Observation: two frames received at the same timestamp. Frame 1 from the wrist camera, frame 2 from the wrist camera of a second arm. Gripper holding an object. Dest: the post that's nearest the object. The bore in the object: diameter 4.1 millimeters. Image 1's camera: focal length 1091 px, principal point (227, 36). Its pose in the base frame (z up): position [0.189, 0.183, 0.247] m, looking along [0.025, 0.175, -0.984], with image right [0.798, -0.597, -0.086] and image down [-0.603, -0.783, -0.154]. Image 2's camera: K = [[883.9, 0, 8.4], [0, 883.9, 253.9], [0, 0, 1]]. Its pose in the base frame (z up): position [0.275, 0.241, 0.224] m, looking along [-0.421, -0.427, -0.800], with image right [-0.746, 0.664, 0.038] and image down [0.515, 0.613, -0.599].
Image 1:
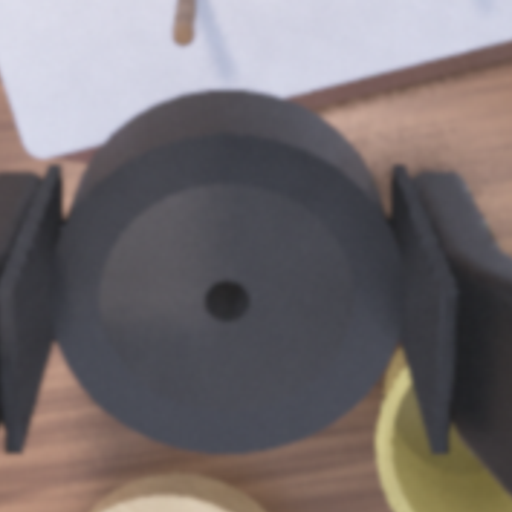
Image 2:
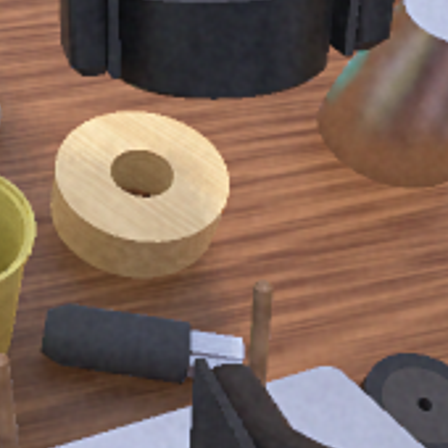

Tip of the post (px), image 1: (183, 36)
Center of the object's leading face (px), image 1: (227, 235)
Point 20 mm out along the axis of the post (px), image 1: (179, 80)
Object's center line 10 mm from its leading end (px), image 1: (227, 283)
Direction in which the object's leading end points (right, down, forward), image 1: [0.00, -0.26, 0.96]
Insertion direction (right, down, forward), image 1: [-0.02, -0.24, 0.97]
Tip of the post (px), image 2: (263, 282)
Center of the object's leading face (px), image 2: (215, 64)
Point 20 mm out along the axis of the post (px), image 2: (271, 168)
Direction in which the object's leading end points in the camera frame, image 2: [0.08, 0.87, 0.49]
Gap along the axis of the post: 31.7 mm
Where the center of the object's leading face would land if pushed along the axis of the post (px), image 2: (210, 244)
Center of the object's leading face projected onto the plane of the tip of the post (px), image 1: (223, 134)
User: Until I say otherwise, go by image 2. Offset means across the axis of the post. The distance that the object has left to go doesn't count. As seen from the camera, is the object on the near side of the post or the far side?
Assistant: far
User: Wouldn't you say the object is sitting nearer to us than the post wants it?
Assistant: No
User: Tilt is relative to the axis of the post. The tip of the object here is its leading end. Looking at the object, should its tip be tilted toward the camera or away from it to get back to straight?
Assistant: away
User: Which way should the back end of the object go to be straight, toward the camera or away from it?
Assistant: Toward the camera, by 2°.
